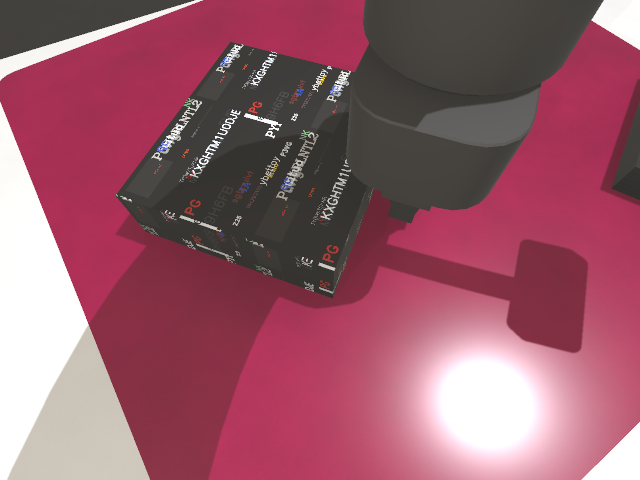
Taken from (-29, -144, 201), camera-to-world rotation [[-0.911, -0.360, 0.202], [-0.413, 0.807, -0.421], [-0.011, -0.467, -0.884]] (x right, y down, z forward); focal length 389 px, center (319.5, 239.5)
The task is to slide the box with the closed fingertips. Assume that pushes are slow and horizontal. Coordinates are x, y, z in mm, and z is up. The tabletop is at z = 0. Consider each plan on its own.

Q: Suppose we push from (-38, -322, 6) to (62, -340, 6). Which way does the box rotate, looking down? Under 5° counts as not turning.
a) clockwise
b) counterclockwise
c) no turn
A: b

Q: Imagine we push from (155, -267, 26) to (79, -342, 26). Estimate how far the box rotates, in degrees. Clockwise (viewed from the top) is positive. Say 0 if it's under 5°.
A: 30

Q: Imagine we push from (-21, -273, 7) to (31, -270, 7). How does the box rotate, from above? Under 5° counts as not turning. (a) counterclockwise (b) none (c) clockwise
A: b

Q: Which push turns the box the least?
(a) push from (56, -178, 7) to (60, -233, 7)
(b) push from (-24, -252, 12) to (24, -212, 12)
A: (a)

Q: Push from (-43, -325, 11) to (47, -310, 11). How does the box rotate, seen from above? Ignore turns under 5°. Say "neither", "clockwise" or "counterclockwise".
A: counterclockwise

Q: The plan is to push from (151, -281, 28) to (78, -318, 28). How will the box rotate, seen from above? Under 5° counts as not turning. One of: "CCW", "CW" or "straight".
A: CW

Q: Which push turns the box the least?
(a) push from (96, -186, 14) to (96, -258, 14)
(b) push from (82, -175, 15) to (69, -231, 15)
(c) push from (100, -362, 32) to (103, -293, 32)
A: (b)
